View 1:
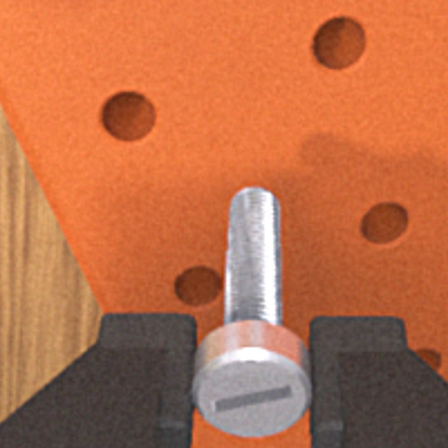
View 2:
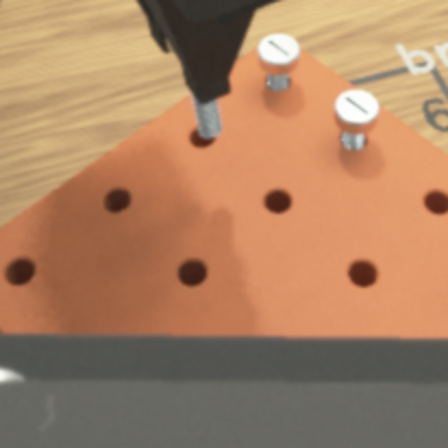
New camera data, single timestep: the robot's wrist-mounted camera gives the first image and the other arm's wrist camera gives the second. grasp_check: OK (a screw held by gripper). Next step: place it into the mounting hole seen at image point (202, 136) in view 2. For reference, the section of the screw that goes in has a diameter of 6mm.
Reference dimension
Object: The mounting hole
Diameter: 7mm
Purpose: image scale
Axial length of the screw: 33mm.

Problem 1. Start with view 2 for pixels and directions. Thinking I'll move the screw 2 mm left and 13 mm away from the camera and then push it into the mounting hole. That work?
Not yet. Tilt the screw's rear end 6° right and 8° towards the camera, pivoting on its tip. Then make that move, and push it straight in.
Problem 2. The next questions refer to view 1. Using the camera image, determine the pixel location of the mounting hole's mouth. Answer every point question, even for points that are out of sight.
(129, 119)
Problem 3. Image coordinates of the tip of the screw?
(254, 207)
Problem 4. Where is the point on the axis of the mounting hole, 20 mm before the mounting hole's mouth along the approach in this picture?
(141, 197)
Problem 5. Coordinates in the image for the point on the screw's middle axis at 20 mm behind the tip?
(253, 314)
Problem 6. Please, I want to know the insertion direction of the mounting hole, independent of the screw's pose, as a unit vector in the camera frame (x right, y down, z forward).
[-0.17, -0.62, 0.77]
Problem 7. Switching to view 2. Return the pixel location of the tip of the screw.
(211, 130)
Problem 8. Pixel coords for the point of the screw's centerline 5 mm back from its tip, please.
(207, 114)
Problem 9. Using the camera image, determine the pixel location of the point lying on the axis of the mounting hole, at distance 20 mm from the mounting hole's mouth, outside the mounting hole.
(199, 86)
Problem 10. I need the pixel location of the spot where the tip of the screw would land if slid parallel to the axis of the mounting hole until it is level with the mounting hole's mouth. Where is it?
(213, 177)
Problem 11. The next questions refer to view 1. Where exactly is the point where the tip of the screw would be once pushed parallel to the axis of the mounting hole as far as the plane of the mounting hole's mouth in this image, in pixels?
(231, 133)
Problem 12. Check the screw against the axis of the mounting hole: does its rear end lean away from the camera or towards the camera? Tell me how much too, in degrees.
away, 1°
